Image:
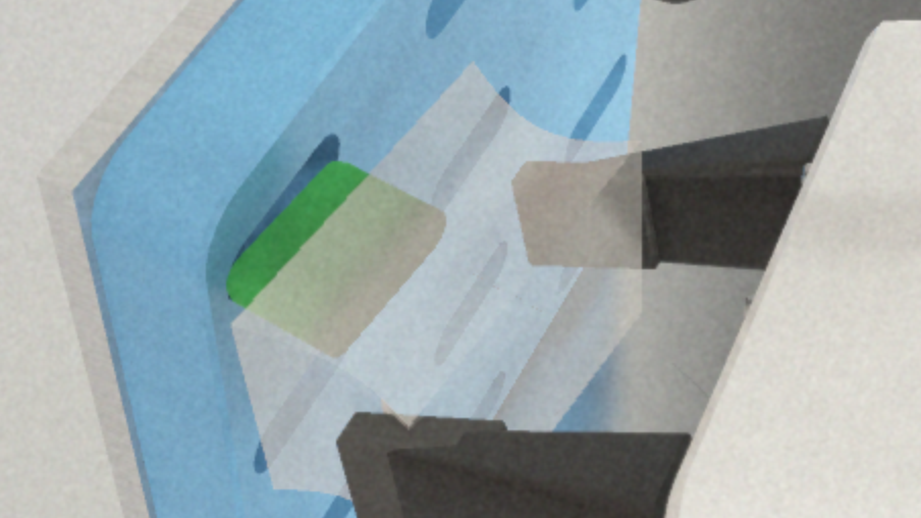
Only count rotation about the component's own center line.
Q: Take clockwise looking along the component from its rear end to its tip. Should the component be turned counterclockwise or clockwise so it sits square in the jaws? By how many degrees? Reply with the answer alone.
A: Clockwise, 18°

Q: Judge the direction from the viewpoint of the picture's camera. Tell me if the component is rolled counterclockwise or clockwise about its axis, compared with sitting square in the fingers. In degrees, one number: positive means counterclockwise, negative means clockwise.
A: 18

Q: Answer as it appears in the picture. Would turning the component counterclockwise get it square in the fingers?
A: No

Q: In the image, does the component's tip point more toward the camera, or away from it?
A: Away
